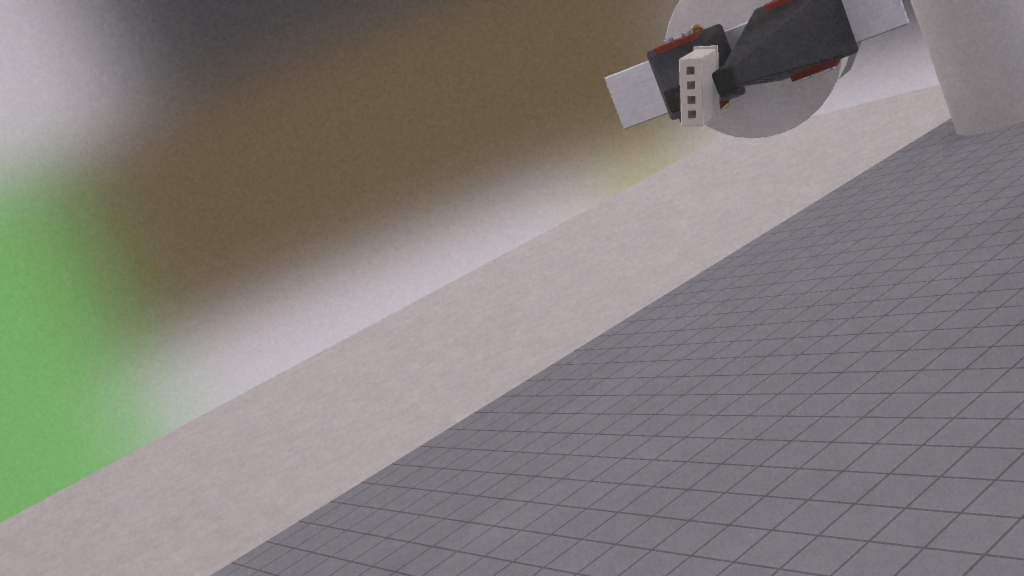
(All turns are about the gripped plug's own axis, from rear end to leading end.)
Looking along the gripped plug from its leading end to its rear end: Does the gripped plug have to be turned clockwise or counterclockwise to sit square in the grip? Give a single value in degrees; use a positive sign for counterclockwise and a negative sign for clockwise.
19
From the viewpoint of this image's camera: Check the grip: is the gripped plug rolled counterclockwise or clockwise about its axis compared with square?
Clockwise
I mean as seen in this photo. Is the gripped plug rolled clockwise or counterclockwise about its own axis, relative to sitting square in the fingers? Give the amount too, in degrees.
19° clockwise
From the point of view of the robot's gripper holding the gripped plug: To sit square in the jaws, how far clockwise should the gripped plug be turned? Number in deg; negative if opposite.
19
